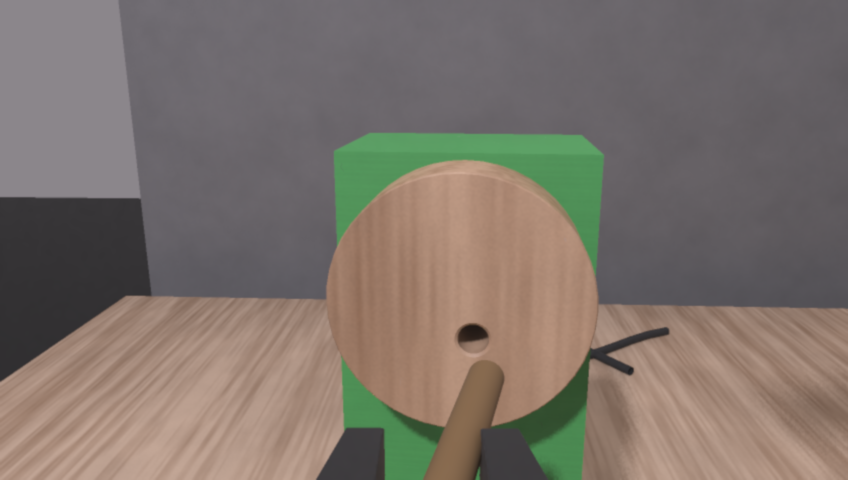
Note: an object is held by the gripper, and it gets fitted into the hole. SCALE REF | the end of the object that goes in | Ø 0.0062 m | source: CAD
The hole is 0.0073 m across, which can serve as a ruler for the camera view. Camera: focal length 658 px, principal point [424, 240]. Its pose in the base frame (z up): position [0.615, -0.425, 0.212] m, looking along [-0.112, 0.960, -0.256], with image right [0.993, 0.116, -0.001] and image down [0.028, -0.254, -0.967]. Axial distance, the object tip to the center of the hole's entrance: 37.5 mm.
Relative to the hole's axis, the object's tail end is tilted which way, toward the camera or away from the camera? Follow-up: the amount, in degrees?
0°
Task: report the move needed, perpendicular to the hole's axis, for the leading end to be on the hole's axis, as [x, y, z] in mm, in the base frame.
[-3.8, 0.0, -10.0]
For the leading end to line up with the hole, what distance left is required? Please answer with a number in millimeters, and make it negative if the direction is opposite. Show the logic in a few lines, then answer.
Leading end at [486, 375], hole at [473, 340]
Gap along the axis ≈ 37.5 mm
Pushed straight in, it lands at [490, 299]
Its miss has a component of 14.4 px right
Scale that way ≈ 4.42 px/mm
Offset = 14.4 / 4.42 = 3.3 mm
Answer: +3.3
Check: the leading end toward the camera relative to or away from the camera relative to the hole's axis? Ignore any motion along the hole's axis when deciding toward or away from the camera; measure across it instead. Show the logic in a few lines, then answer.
Leading end at [486, 375], hole at [473, 340]
Gap along the axis ≈ 37.5 mm
Pushed straight in, it lands at [490, 299]
Its miss has a component of 41.8 px toward the camera
Scale that way ≈ 4.12 px/mm
Offset = 41.8 / 4.12 = 10.1 mm
Answer: Toward
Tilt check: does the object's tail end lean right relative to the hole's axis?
No
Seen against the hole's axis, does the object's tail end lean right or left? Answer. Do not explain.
Left
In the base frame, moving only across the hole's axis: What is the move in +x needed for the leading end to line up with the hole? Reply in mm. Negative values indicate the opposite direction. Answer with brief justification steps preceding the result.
Move right ≈ -3.3 mm, along [1.00, 0.00, -0.06]
Move away from the camera ≈ 10.2 mm, along [-0.06, 0.00, -1.00]
x: -3.3 × 1.0 + 10.2 × -0.06 = -3.9 mm
Answer: -3.9
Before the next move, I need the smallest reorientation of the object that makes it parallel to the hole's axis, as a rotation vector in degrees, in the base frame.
[1, 0, 7]
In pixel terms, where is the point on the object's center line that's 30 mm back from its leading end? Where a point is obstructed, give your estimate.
[450, 476]
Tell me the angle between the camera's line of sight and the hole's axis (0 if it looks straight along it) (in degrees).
23°
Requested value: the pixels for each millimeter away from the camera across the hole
4.0
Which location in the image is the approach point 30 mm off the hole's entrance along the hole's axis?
[465, 404]
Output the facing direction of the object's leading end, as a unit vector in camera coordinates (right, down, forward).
[0.24, -0.24, 0.94]
